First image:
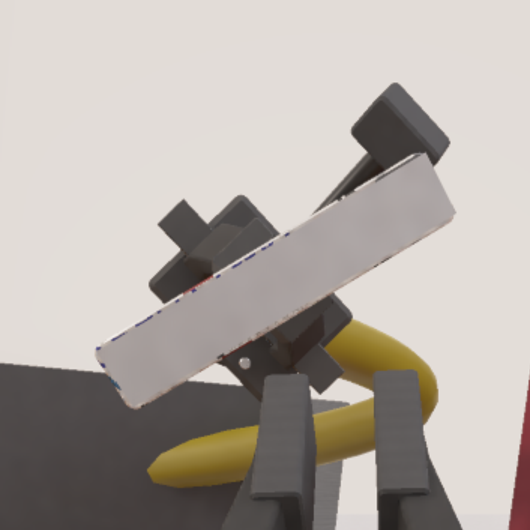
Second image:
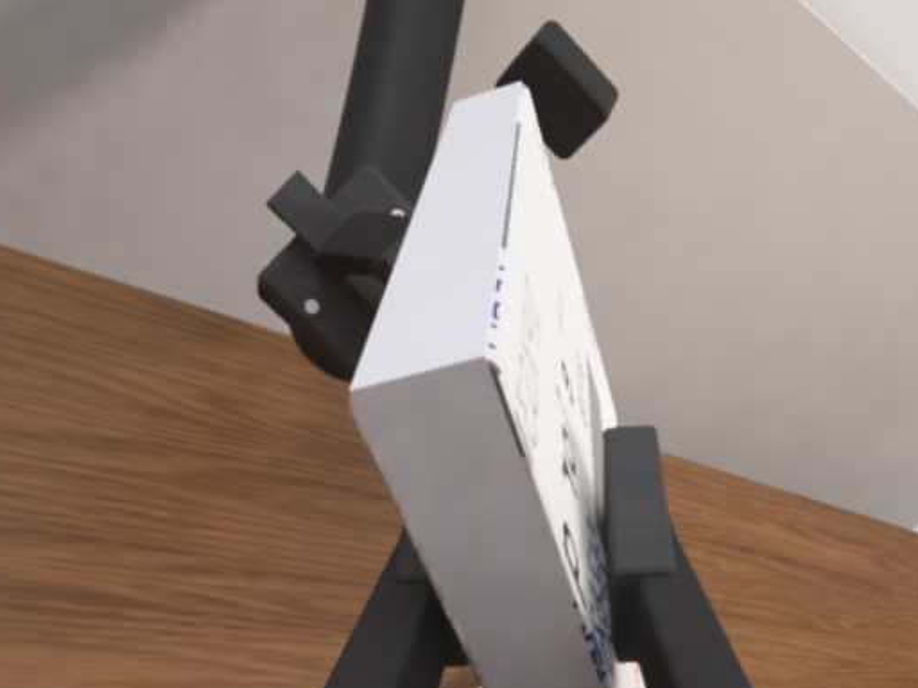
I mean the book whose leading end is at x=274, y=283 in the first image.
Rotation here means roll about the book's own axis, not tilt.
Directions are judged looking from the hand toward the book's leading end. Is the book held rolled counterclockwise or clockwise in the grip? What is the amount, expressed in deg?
12.9 deg counterclockwise
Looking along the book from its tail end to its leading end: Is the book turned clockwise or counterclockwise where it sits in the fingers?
counterclockwise
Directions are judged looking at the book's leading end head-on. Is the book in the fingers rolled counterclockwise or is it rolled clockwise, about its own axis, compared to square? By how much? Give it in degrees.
12.9 deg clockwise
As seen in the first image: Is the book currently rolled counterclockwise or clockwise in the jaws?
clockwise
